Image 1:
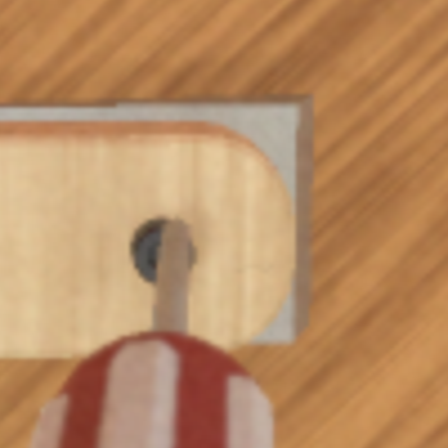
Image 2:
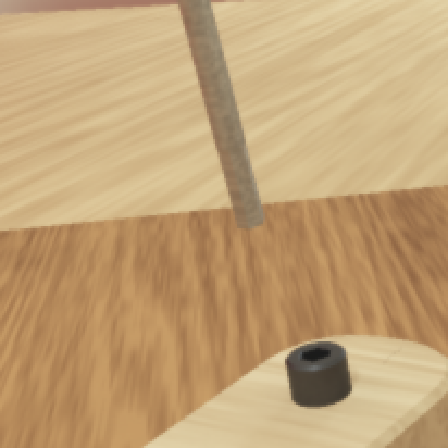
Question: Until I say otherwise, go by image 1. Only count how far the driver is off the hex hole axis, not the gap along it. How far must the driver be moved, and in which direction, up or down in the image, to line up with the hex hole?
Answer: 6 mm down
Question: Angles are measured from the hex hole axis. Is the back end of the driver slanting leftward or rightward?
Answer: It slants leftward.
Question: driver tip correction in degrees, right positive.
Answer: -6.4
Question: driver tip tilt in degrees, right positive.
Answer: 6.4
